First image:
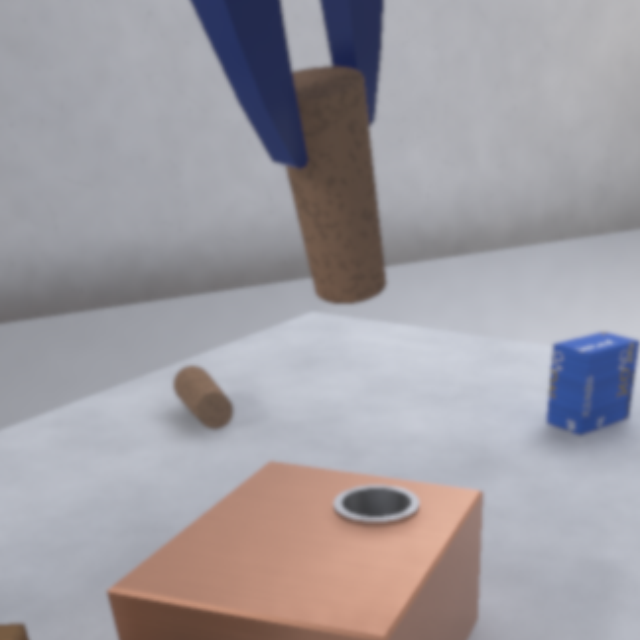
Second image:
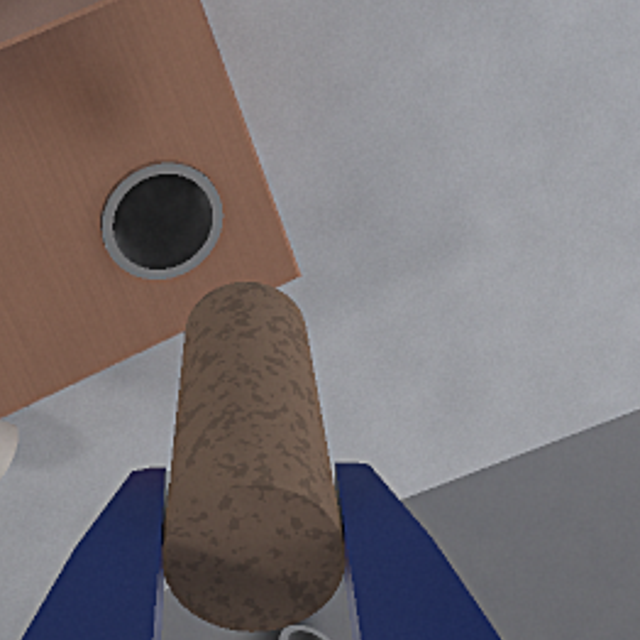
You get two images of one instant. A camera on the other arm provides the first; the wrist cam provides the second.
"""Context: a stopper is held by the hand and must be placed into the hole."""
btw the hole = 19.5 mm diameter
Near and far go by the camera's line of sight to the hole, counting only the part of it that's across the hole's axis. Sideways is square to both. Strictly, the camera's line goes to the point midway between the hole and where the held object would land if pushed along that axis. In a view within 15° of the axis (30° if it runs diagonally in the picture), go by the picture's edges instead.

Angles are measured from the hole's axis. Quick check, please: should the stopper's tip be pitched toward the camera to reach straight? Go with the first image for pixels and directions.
Yes

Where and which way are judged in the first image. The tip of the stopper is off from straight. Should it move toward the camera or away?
toward

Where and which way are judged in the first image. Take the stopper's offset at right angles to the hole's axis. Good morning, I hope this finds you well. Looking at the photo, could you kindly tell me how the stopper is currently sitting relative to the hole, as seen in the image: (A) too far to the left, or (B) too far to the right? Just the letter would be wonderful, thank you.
A

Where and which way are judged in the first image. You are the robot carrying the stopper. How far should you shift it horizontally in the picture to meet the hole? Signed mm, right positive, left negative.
+4.3 mm

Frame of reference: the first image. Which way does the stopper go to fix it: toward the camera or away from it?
Toward the camera, 3.4 mm.

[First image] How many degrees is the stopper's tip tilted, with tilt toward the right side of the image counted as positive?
7°

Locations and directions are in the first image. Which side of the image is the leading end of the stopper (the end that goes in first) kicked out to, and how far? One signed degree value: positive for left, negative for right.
-7°

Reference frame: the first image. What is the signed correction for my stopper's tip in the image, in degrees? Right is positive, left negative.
-7°
